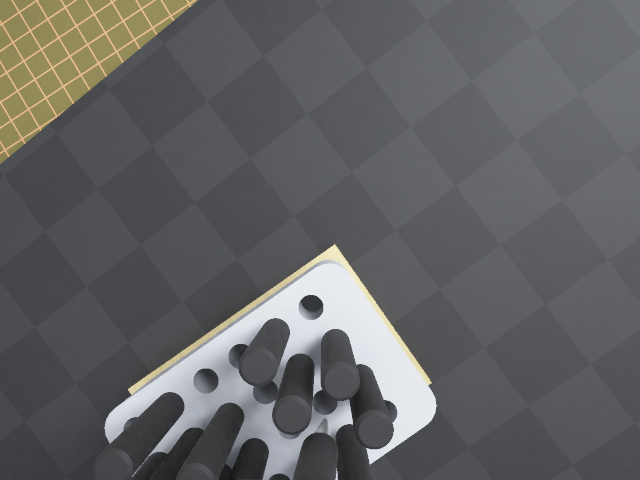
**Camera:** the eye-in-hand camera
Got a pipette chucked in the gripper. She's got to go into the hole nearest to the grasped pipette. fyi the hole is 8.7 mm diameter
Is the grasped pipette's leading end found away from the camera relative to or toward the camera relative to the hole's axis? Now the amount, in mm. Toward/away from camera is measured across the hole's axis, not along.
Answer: 0 mm
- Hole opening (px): [325, 402]
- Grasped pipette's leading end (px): [325, 420]
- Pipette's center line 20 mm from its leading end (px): [320, 446]
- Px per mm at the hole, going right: 2.9
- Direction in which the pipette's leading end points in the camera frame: [0.07, 0.00, 1.00]
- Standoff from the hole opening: 18 mm
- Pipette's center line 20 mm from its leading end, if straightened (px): [325, 446]
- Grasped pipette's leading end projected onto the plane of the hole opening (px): [324, 402]
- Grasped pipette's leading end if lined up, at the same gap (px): [325, 420]
